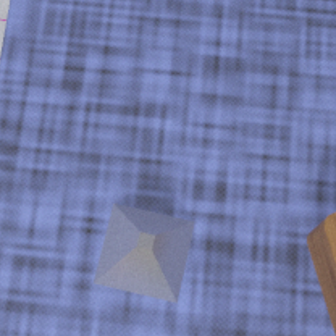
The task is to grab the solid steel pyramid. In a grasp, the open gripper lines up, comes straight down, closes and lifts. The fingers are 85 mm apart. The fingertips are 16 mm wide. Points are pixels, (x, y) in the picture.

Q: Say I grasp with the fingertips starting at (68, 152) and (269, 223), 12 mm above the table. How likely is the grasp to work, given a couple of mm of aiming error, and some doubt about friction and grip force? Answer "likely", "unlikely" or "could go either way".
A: unlikely
